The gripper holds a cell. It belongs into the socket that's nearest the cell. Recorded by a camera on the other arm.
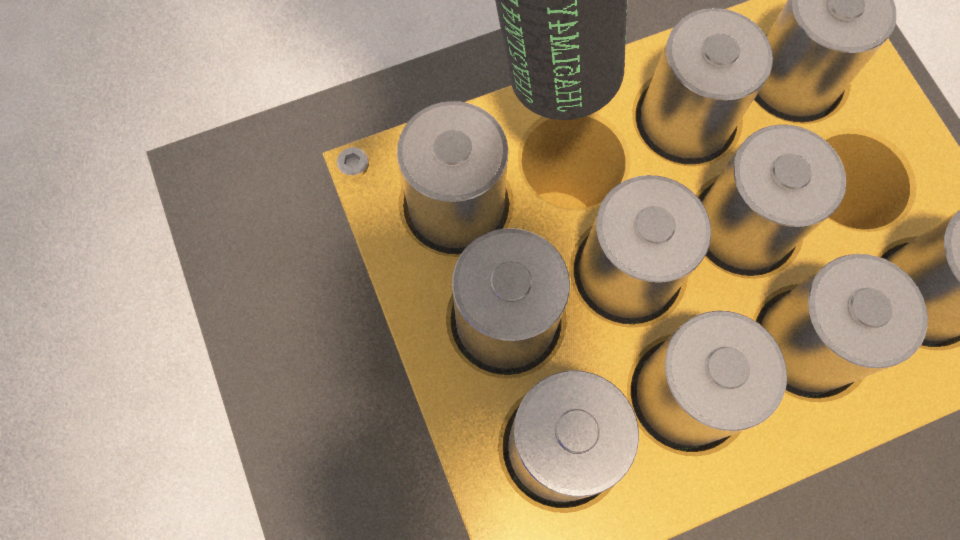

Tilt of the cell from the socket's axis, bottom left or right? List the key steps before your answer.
Bottom at [566, 71]
10 mm back along its center line: [564, 37]
If it were straight, that would be at [573, 39]
The difference has a component of 9.1 px left
At about 5.8 px/mm, that's 9.1 / 5.8 = 1.6 mm
Its upper end leans asin(1.6 / 10) = 9° that way, so its bottom points right
Final answer: Right
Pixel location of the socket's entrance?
[574, 158]
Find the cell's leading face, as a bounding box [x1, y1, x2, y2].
[510, 25, 624, 121]
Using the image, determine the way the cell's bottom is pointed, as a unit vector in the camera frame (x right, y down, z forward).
[0.14, 0.35, 0.93]
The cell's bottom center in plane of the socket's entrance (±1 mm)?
No
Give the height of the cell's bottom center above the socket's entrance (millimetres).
32.0
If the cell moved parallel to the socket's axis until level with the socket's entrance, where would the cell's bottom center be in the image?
[551, 151]
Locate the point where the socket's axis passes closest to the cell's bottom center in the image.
[594, 80]
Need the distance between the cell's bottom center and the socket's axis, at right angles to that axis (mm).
5.3
